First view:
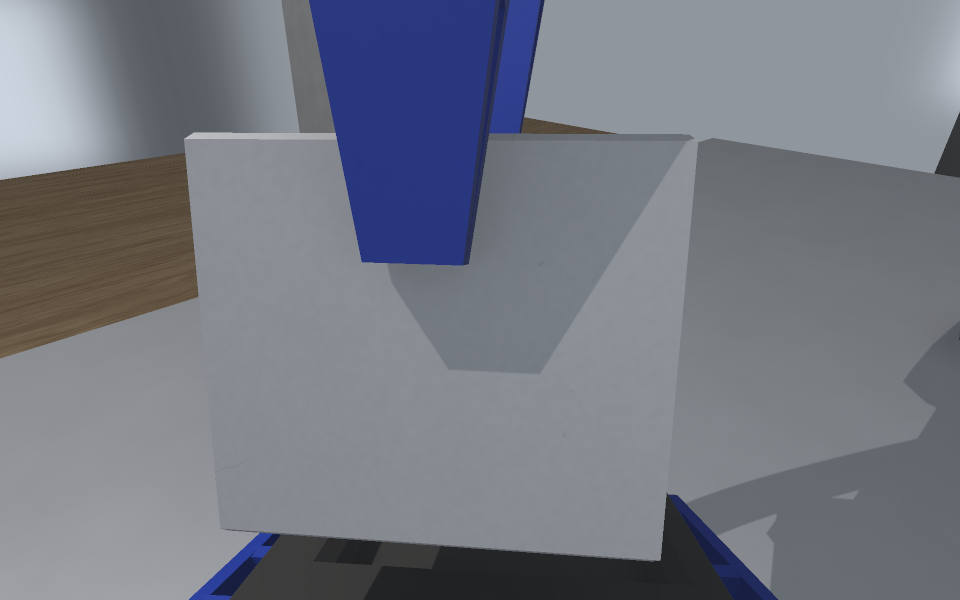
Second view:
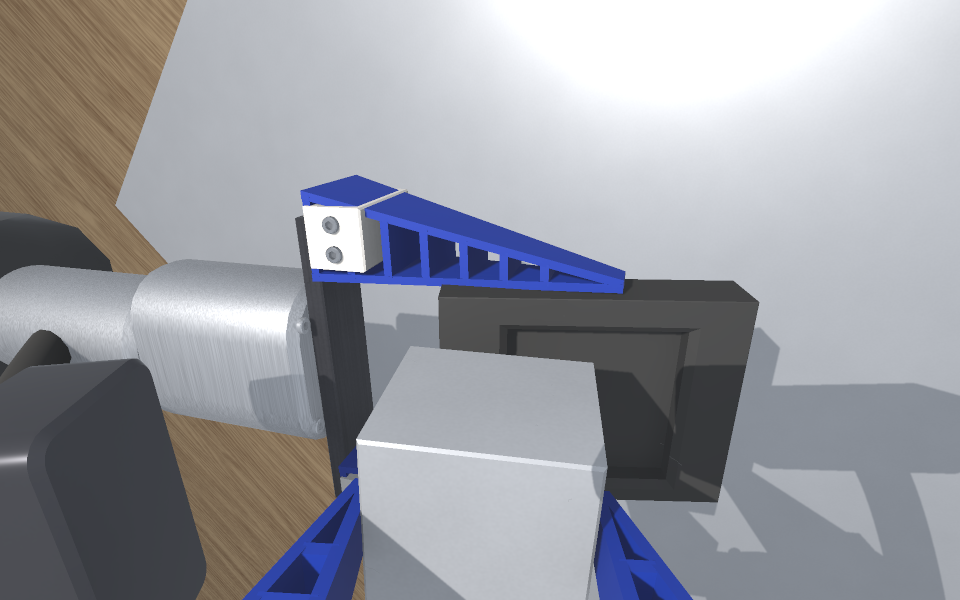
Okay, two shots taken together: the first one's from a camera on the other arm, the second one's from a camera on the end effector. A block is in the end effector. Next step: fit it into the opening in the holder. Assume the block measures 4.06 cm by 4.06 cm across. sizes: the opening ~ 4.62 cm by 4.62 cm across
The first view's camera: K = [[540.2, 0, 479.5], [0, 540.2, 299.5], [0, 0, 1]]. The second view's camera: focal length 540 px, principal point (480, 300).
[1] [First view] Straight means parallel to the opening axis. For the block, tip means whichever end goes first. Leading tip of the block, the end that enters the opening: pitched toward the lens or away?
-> Away
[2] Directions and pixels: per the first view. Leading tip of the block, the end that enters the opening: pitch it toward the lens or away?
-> Toward the lens
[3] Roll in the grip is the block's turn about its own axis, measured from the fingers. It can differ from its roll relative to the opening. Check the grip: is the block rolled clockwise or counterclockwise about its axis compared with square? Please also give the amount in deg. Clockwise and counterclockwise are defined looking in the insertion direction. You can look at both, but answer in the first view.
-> 0°
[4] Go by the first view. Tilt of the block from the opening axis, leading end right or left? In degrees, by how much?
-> Right, 1°
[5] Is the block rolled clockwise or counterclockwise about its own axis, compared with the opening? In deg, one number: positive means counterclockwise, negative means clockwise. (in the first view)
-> -2
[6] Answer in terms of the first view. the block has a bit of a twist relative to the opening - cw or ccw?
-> cw
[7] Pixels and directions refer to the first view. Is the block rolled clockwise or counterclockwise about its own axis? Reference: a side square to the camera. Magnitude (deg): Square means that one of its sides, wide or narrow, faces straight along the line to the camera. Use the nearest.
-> Clockwise, 7°
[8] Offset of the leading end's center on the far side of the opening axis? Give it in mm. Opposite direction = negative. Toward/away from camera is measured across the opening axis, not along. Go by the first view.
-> -25.3
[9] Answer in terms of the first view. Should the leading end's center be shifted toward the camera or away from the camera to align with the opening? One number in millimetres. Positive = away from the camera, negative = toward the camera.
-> 25.3
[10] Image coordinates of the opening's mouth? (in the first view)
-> (503, 488)
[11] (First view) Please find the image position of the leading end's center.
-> (460, 446)
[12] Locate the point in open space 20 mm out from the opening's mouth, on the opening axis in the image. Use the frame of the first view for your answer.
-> (507, 378)
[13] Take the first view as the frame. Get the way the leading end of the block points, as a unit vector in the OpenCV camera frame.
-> [-0.01, 0.98, 0.20]
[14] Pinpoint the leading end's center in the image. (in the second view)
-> (496, 430)
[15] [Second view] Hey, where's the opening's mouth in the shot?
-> (591, 412)
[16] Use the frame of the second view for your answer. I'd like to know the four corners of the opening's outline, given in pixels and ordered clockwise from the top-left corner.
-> (507, 332), (691, 335), (667, 484), (503, 479)
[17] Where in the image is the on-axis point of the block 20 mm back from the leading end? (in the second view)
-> (485, 487)
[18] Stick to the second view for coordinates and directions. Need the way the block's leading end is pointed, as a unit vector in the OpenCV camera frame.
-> [0.13, -0.35, 0.93]
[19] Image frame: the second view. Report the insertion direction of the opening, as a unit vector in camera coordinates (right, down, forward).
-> [0.03, -0.36, 0.93]
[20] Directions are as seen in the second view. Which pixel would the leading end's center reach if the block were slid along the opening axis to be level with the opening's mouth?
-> (496, 392)
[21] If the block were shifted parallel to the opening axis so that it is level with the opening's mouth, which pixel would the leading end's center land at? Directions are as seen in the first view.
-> (457, 572)
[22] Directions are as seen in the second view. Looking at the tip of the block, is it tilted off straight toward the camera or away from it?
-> Away
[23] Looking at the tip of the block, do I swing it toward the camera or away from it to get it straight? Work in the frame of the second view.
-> Toward
